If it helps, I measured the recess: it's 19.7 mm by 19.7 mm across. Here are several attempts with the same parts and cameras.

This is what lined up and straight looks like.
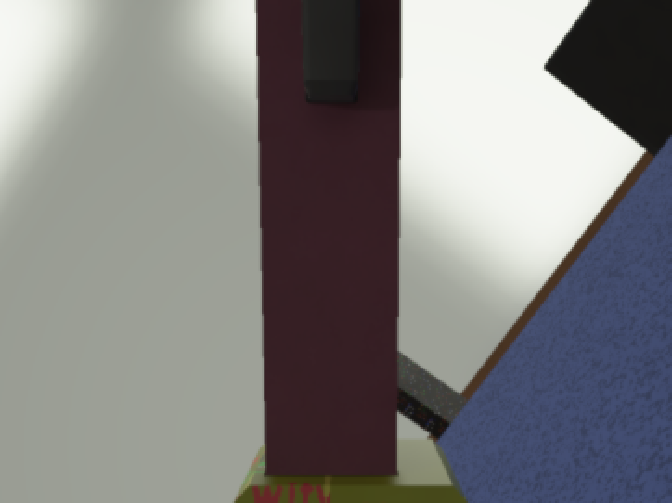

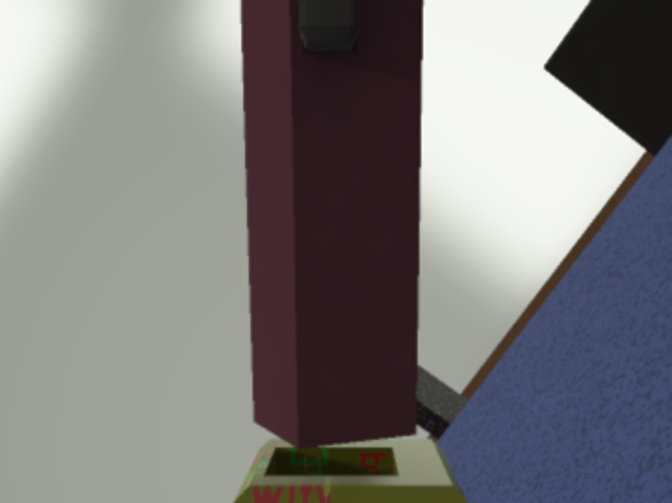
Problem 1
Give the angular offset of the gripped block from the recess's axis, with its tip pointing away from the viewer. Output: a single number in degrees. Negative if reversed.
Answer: 2
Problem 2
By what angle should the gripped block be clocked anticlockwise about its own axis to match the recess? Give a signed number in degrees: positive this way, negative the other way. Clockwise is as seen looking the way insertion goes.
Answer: -25
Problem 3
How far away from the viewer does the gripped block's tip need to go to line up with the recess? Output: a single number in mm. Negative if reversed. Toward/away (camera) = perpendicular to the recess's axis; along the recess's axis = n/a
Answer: 0.0
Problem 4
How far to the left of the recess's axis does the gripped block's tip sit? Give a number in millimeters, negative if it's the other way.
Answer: 0.0
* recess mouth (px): [332, 461]

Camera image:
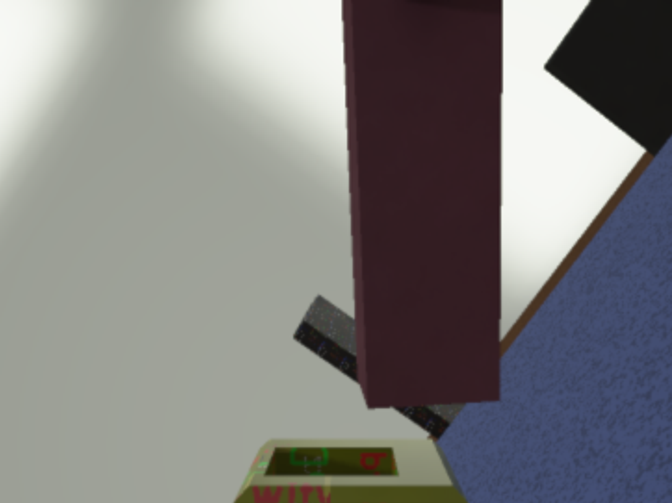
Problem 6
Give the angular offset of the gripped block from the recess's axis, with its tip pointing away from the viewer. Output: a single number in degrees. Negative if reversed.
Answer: 6
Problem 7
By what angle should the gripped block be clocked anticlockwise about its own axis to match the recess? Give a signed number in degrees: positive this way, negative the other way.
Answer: -4
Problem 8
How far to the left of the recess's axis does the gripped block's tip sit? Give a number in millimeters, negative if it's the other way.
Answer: -14.1
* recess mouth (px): [332, 461]

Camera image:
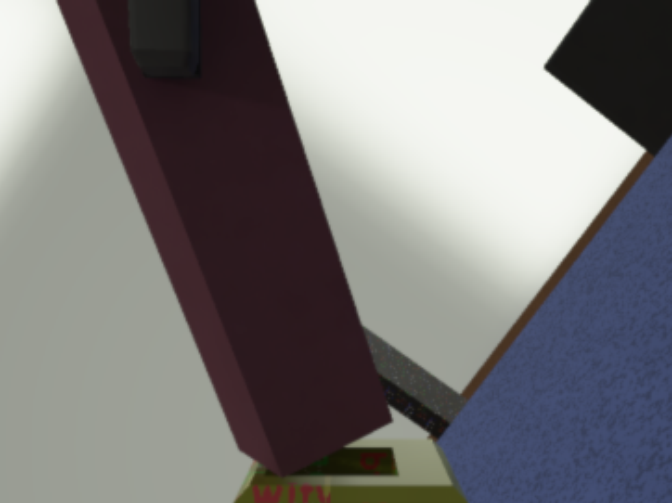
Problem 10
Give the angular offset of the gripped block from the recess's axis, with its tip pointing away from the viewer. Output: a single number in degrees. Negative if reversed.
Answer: 10
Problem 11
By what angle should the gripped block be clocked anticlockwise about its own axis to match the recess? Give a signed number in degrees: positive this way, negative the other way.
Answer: -26
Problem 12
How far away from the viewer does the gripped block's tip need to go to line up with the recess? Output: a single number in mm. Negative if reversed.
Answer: 0.1
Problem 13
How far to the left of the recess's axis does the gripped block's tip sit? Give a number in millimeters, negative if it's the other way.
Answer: 3.0
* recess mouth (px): [332, 461]

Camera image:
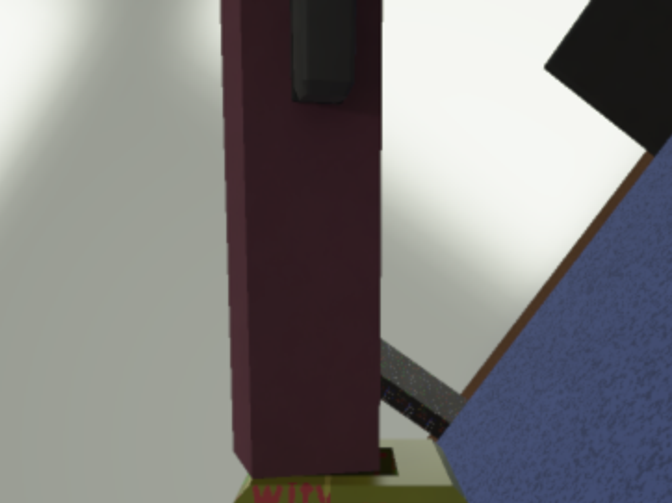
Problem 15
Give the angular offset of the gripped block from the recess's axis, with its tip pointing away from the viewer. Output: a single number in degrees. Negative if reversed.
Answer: 0
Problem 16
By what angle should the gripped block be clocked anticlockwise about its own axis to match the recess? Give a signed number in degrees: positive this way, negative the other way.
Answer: -16
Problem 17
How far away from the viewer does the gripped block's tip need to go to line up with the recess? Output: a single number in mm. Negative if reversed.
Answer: 0.1
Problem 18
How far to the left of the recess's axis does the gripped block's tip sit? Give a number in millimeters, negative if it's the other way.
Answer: 4.7
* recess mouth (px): [332, 461]

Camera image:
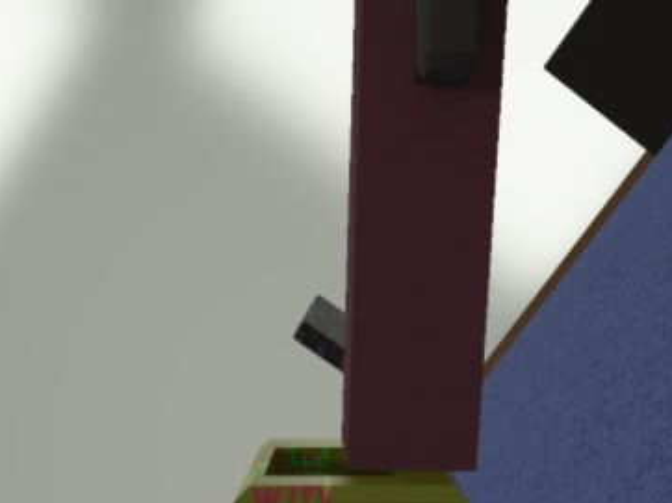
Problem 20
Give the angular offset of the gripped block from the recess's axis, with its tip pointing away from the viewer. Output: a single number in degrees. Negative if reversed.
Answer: 2
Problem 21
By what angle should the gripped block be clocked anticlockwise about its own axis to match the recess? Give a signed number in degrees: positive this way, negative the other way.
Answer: -3
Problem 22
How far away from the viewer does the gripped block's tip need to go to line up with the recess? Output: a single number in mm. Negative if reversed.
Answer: -1.6
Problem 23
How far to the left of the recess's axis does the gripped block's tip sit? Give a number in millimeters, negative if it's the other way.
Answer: -11.3
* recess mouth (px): [332, 461]

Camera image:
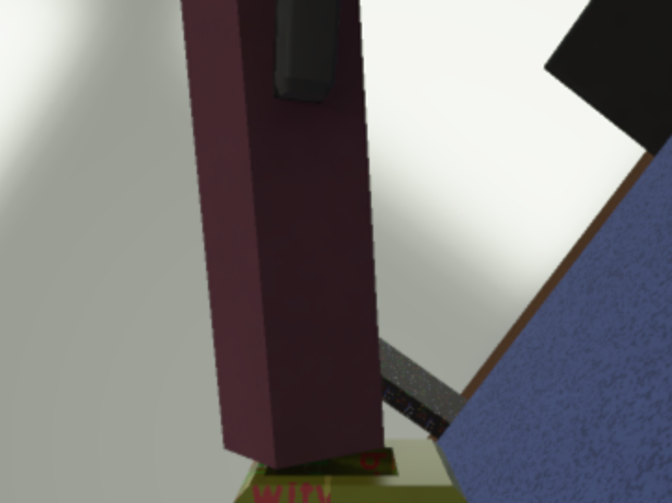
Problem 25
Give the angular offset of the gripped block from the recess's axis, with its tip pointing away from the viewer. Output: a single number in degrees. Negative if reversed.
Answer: 0
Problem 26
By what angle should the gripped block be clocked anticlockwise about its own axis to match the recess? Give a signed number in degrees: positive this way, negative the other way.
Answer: -32
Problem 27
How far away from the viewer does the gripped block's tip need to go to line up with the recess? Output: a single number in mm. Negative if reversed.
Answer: -3.9
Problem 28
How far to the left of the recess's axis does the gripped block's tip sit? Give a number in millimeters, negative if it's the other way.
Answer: 4.8
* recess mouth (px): [332, 461]

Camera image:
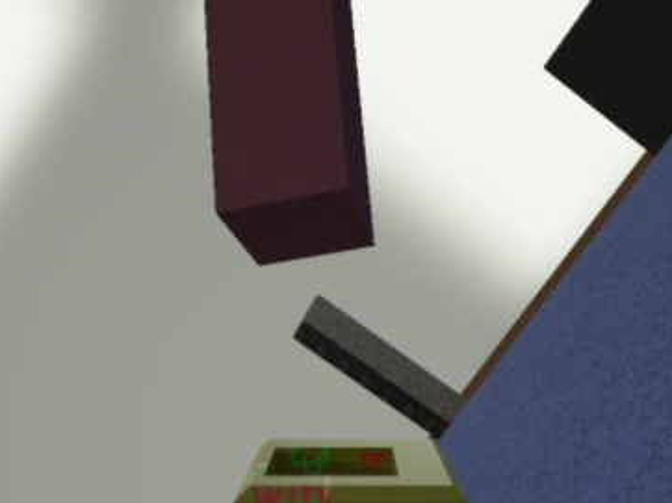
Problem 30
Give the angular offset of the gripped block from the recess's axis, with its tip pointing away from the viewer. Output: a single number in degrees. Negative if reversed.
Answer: -24
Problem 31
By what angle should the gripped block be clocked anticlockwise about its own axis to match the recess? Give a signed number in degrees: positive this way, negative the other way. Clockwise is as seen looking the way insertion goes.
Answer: 12
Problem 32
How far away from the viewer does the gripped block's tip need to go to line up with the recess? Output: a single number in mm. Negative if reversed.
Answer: -0.4
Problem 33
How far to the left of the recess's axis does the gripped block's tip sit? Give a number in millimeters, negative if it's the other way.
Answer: 4.7
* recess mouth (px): [332, 461]
